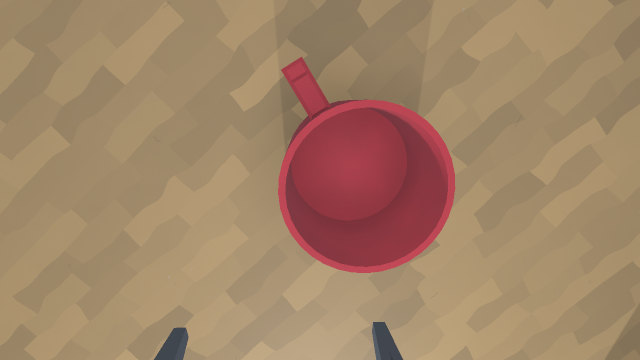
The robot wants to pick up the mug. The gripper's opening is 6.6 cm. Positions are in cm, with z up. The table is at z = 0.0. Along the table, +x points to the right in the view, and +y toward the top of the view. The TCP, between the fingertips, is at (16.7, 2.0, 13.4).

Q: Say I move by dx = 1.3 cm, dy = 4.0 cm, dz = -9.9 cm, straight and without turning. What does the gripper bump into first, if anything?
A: Nothing
